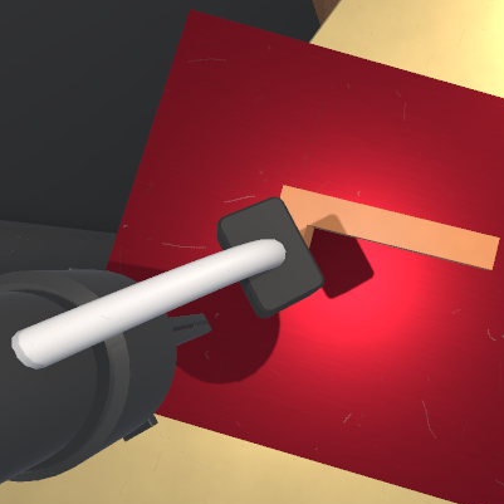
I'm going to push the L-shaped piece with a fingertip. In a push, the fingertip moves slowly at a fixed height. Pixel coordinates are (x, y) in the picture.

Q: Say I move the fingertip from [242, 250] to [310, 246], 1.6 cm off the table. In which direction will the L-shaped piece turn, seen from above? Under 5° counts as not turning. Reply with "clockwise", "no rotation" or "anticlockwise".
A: no rotation
